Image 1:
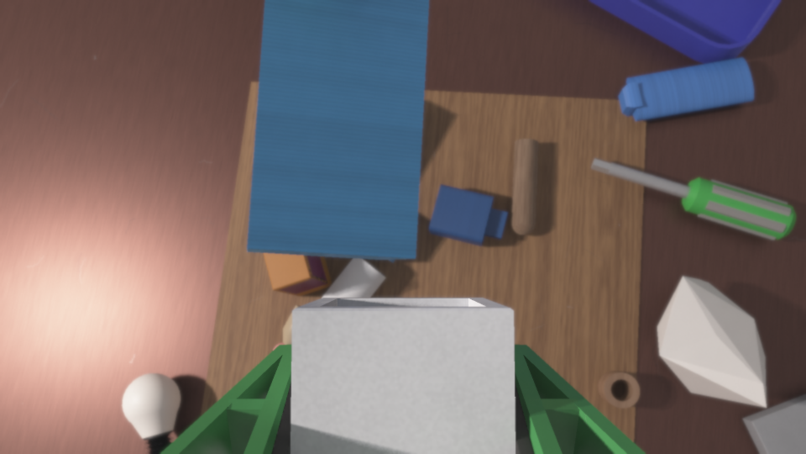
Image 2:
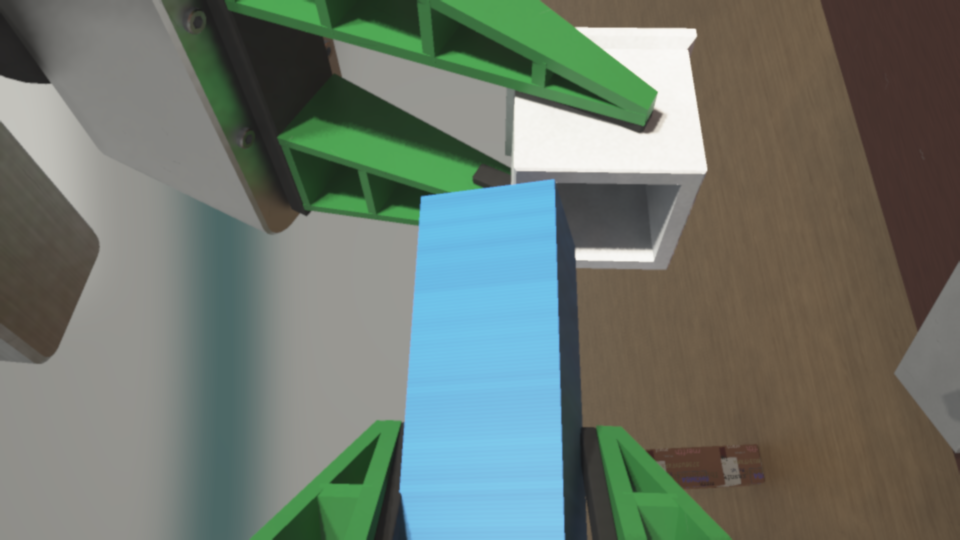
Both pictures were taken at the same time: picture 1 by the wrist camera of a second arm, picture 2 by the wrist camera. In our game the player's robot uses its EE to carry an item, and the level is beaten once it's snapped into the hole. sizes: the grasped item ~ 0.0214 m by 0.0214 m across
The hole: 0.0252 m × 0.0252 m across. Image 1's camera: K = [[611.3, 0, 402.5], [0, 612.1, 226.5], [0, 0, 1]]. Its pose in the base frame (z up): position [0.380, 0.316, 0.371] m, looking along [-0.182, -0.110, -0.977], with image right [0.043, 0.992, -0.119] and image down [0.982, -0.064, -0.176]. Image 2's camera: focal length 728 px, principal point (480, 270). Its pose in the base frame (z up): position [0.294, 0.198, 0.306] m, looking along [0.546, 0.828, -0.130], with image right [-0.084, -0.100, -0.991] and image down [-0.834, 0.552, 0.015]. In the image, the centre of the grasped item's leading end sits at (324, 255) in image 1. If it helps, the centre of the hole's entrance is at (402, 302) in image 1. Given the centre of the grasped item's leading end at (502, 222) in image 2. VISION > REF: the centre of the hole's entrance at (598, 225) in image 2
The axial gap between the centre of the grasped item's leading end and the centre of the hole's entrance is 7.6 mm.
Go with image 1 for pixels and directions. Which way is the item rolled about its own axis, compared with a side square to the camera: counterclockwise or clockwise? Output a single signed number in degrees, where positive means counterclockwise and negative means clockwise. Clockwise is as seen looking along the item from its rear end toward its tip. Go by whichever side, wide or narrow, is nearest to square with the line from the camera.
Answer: 7
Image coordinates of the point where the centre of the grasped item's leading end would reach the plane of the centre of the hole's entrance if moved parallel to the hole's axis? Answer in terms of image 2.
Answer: (503, 186)
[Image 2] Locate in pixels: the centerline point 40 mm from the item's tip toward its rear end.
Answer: (499, 462)
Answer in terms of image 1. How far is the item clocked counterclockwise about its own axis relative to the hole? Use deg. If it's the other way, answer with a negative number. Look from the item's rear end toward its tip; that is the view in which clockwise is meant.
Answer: 14
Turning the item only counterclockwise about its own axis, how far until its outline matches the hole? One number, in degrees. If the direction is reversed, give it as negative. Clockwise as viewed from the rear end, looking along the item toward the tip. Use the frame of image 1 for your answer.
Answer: -14
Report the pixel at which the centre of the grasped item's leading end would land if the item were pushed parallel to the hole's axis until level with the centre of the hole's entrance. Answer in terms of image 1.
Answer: (323, 308)
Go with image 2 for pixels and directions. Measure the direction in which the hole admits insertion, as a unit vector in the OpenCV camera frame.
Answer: [0.03, -0.86, 0.51]
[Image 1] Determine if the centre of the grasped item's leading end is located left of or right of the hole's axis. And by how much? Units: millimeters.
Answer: Left, 12.3 mm
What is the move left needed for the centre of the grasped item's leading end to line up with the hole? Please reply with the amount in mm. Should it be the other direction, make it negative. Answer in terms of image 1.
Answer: -12.3
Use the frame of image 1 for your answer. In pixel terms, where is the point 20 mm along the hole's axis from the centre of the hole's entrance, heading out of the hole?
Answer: (402, 185)
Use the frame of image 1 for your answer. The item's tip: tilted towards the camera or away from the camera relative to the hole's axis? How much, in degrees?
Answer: 0°
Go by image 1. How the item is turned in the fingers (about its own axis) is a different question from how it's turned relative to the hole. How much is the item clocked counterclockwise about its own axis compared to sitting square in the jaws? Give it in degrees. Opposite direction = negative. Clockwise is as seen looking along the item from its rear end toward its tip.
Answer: 14
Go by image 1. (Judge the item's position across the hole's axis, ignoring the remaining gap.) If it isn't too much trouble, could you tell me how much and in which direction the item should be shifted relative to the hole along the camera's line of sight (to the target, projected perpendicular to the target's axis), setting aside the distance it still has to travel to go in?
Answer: 17.2 mm away from the camera
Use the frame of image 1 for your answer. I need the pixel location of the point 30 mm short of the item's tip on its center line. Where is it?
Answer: (336, 50)
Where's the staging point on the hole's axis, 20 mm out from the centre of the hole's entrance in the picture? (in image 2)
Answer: (604, 321)
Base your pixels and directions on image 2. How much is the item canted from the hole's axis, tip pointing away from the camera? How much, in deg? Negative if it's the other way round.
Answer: -3
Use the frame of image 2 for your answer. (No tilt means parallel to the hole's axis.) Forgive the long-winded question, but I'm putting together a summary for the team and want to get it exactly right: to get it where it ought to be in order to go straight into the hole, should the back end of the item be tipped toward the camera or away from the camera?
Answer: Toward
